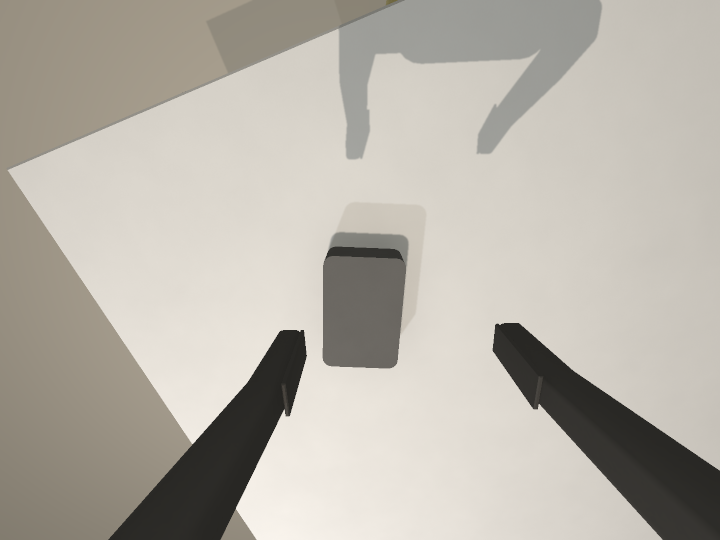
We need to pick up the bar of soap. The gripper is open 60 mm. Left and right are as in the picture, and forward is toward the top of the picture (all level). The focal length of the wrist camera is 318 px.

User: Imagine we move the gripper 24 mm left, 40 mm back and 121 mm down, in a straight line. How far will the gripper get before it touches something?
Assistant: About 110 mm

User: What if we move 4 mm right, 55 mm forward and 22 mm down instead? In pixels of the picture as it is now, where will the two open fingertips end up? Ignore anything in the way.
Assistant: (320, 163) and (502, 155)

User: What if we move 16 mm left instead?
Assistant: (256, 343) and (443, 337)

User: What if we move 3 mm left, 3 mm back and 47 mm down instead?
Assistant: (315, 293) and (445, 289)

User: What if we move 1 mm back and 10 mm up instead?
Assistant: (300, 366) and (506, 360)
